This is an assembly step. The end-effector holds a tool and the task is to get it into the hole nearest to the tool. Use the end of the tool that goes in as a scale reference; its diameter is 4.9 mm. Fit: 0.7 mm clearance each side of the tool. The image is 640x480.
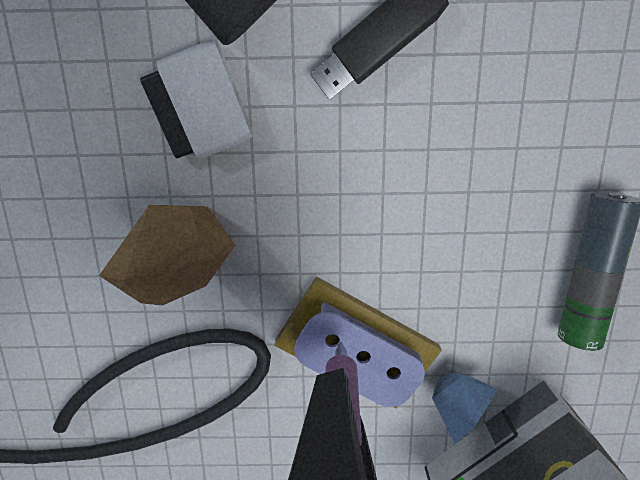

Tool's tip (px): (341, 342)
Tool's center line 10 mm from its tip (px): (341, 356)
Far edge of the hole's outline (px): (332, 347)
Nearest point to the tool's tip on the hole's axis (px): (332, 344)
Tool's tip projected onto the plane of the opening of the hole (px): (340, 338)
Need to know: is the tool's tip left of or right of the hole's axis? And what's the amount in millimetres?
Right, 3.6 mm
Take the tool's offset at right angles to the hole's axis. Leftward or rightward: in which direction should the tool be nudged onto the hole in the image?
Leftward
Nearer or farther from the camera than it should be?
nearer
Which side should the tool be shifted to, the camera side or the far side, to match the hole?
The far side, 0.8 mm.
